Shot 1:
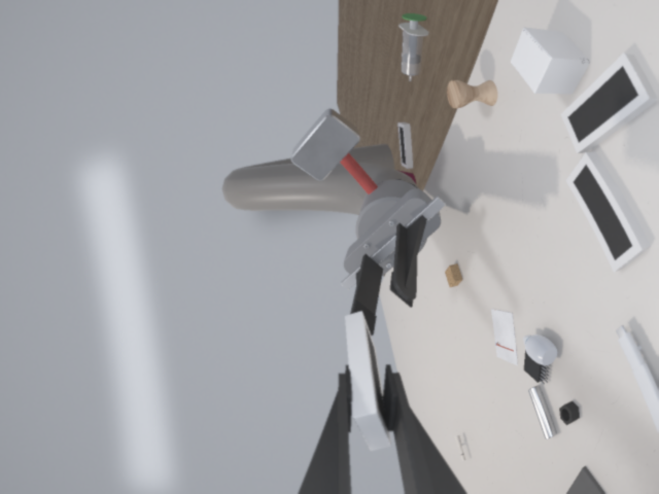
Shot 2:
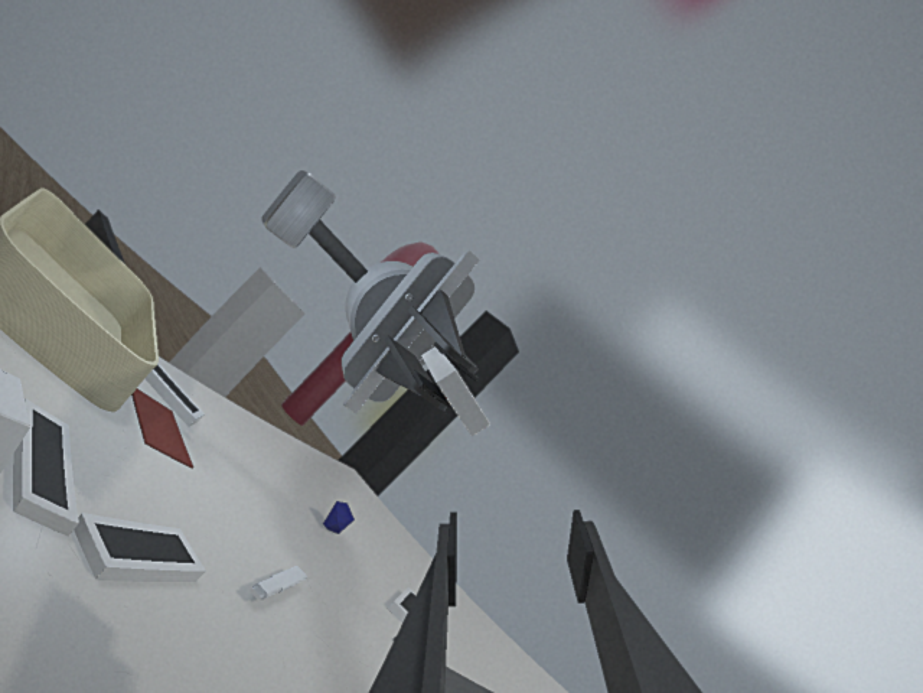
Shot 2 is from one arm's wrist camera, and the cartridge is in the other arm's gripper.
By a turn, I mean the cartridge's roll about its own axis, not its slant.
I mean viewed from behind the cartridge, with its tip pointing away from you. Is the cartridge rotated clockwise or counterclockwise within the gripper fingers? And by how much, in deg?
19° counterclockwise
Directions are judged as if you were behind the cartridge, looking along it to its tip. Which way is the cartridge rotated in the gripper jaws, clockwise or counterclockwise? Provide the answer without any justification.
counterclockwise
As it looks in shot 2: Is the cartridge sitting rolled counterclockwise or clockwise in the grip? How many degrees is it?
19° clockwise
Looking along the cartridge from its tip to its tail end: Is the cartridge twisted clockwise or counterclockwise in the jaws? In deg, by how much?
19° clockwise
